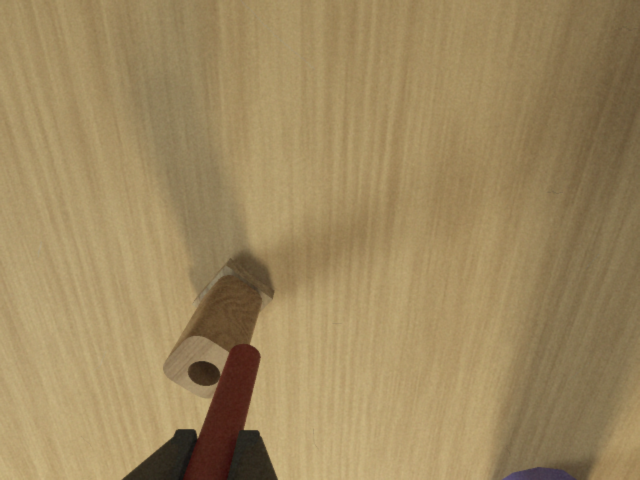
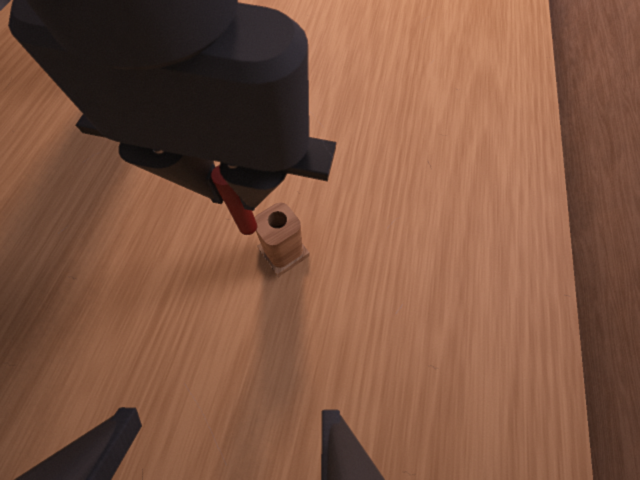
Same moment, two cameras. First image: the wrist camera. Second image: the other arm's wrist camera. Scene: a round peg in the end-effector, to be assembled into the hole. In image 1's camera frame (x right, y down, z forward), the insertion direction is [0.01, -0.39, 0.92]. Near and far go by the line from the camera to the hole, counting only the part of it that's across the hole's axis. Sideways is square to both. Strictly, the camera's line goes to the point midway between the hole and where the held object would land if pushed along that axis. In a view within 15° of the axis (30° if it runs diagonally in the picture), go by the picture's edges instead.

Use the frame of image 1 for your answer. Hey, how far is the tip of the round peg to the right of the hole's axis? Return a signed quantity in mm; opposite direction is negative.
14
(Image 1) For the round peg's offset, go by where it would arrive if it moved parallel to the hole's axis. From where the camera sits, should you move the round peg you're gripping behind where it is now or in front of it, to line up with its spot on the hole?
Behind
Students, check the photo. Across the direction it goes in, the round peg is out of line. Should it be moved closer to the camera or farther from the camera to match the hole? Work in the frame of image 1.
Farther
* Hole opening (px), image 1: (204, 373)
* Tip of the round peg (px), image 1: (244, 356)
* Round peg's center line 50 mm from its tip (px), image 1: (210, 471)
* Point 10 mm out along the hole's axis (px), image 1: (196, 391)
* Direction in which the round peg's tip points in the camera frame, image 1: [0.01, -0.39, 0.92]
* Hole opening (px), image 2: (277, 219)
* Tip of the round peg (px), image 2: (248, 226)
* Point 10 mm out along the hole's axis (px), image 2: (276, 213)
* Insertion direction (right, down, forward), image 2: [-0.02, 0.39, 0.92]
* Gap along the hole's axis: 1 mm
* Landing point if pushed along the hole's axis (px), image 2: (248, 227)
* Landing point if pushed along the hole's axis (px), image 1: (245, 355)
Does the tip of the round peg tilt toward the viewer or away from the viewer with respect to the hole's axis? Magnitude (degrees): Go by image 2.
0°
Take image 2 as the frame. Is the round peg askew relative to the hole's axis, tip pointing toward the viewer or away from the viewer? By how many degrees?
0°
